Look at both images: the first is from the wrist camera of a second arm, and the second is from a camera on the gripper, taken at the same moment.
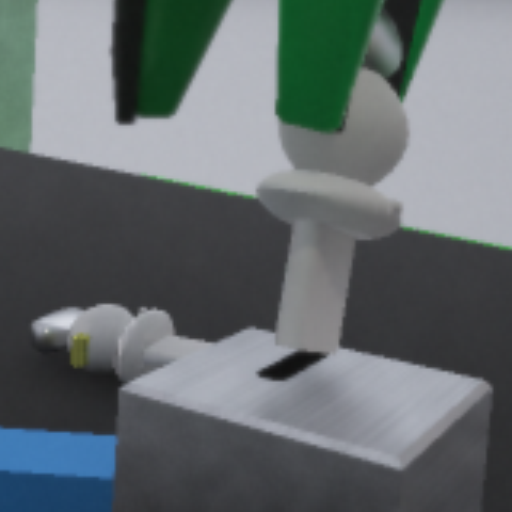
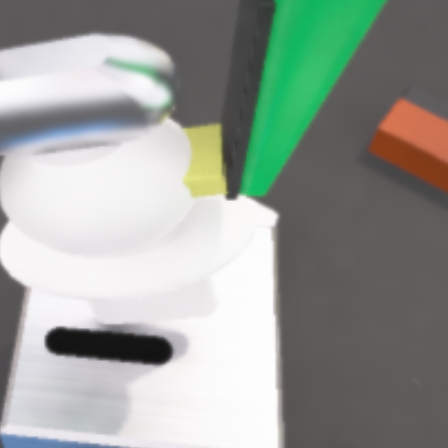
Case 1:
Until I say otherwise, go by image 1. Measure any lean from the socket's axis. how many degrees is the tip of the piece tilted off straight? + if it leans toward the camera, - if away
+14.5°

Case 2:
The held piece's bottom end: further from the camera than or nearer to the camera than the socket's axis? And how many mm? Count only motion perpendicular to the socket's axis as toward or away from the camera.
11 mm nearer

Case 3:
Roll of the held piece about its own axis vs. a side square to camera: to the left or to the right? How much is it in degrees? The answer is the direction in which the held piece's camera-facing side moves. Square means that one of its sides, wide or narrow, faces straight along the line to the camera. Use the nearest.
18.3° left

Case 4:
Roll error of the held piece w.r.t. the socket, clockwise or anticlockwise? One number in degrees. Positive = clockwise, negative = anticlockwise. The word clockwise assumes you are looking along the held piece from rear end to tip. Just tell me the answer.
-2.7

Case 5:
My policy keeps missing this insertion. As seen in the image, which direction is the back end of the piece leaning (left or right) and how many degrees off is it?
Right, 5.1 degrees

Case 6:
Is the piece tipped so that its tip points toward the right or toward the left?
Its tip points toward the left.

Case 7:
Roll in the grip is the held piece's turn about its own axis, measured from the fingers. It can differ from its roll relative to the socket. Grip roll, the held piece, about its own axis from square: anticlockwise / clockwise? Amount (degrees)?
3.8° clockwise

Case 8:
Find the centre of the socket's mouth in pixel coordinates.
[294, 363]

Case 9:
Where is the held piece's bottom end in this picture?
[306, 349]

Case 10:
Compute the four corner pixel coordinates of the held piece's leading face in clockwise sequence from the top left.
[271, 344], [313, 349], [338, 354], [299, 350]

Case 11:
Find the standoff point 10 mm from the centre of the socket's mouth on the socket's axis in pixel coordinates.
[297, 317]

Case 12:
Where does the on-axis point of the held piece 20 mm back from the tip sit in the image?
[322, 250]

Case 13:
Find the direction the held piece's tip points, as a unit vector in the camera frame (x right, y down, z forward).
[-0.19, 0.97, -0.12]

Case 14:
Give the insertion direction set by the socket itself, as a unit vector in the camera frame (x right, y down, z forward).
[-0.05, 0.99, 0.10]

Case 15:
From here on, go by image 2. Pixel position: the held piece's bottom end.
[156, 309]

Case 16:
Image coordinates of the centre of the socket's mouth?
[108, 345]

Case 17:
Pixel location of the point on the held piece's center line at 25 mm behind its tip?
[127, 245]

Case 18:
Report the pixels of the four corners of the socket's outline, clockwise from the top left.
[47, 325], [173, 337], [171, 367], [42, 354]

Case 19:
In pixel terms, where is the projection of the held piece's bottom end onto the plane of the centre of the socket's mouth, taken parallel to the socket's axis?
[154, 323]

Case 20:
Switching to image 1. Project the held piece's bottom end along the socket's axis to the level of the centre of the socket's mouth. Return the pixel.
[304, 381]

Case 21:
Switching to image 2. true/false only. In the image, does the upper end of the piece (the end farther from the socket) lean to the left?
true

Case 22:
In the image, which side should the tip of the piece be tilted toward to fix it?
Left
